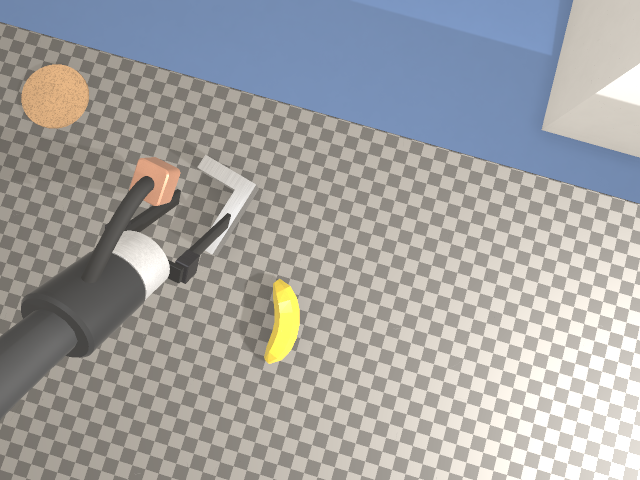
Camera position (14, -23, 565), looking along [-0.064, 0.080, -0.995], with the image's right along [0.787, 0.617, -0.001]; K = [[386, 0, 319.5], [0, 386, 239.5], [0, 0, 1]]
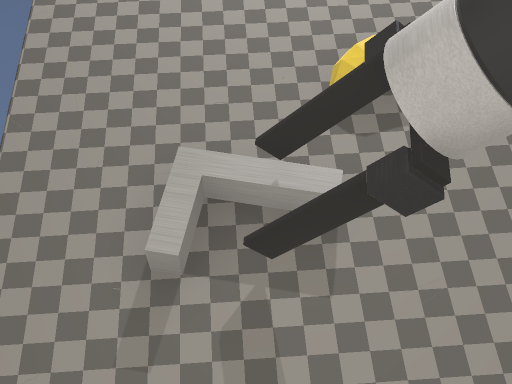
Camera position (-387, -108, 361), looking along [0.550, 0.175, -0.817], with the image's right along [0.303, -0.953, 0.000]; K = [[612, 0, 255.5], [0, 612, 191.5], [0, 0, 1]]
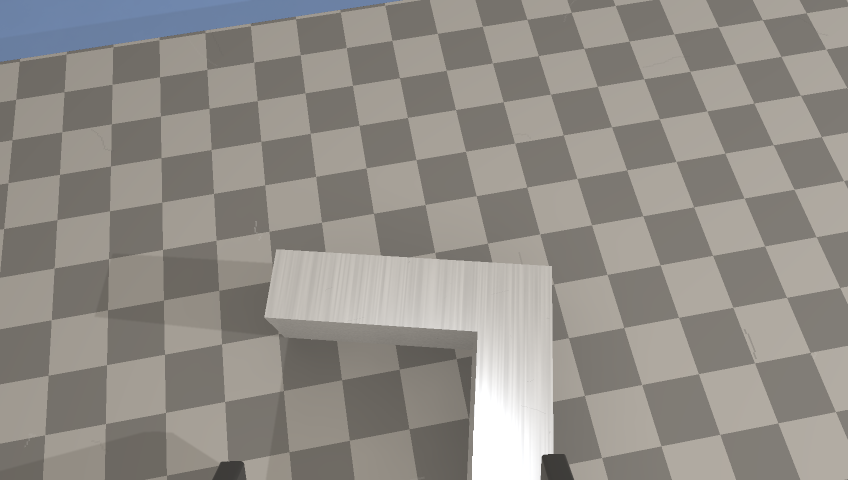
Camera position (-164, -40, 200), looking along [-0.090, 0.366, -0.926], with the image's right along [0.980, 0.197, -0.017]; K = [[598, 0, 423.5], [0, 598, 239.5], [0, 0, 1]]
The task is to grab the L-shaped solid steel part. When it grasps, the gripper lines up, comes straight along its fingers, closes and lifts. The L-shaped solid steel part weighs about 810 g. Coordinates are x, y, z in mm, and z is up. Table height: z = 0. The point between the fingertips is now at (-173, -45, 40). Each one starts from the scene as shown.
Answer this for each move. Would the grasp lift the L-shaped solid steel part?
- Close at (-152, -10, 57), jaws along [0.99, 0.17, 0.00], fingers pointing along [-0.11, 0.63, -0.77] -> No
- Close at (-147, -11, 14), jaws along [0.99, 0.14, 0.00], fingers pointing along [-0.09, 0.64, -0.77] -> Yes
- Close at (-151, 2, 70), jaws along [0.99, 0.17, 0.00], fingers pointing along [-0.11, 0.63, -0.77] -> No
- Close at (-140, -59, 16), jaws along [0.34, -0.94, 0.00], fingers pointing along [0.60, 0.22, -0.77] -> No
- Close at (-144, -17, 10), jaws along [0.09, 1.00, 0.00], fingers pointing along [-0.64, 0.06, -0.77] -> No
